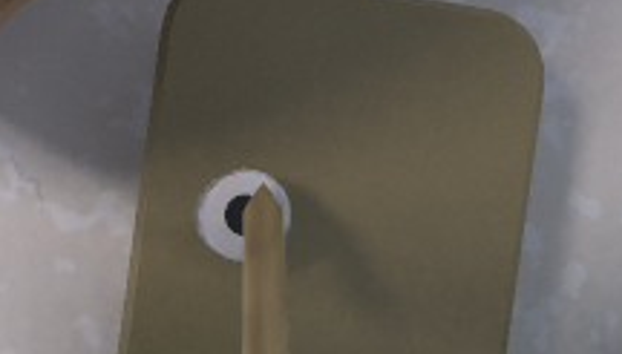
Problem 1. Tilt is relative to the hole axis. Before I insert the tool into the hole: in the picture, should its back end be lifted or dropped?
Lifted
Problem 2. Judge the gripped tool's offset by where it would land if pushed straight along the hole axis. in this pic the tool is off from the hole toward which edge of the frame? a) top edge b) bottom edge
a
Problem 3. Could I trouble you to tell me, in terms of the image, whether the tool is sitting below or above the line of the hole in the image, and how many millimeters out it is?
Above, 3.2 mm
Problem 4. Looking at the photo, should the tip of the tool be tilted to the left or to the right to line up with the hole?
To the left.
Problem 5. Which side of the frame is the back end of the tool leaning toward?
Left
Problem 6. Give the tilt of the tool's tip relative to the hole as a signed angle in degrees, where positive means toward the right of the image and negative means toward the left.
+4°
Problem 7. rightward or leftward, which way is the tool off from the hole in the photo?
rightward
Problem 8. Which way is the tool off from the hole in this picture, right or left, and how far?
Right, 1.7 mm
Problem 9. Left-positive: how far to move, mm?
1.7 mm
